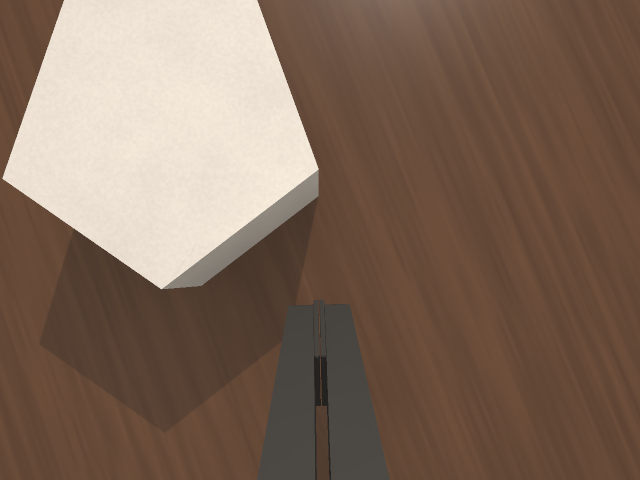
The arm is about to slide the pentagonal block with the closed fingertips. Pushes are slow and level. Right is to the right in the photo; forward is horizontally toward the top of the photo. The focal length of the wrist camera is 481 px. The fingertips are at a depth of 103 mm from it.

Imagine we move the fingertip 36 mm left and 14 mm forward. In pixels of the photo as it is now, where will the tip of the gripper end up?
(151, 258)

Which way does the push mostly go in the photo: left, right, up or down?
left

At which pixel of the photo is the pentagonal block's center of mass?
(182, 145)

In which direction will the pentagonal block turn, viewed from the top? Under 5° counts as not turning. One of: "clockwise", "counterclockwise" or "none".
clockwise

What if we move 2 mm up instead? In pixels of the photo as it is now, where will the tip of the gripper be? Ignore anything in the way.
(319, 326)

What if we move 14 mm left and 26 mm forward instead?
(255, 206)
